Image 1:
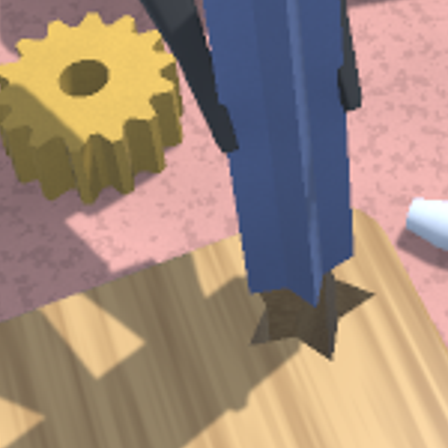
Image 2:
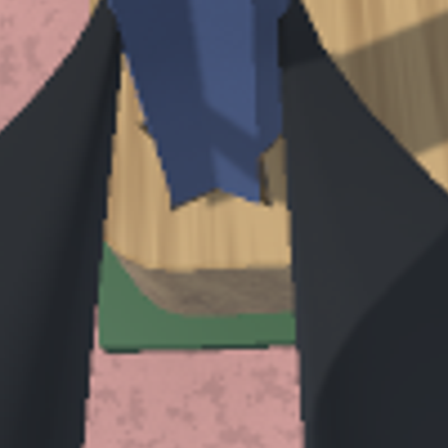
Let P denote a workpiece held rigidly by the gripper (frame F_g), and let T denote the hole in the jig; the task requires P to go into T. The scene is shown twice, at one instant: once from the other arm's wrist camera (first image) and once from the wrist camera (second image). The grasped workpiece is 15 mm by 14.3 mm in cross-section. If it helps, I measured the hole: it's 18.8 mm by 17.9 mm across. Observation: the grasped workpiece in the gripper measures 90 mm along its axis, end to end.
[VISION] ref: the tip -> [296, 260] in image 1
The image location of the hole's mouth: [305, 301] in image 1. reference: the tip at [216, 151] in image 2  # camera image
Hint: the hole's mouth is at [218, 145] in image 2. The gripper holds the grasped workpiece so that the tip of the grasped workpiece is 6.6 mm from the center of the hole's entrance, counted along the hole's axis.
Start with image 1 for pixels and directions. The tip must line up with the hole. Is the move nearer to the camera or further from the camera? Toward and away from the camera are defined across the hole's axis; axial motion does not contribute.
Nearer

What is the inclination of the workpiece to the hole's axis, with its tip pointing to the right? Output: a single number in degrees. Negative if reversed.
0.9

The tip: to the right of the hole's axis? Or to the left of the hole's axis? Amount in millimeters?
0.7 mm left

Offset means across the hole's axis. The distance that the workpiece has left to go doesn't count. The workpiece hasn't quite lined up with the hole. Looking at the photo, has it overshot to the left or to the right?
It has overshot to the left.
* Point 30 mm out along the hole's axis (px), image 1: [294, 166]
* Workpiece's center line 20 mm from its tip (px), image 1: [286, 170]
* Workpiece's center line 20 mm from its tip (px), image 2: [208, 100]
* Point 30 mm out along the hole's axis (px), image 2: [202, 66]
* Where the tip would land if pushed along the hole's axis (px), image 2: [219, 165]
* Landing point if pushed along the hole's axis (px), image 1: [299, 287]

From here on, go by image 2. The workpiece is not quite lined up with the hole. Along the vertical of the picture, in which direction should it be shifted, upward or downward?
Upward

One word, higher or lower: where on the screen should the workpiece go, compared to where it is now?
higher
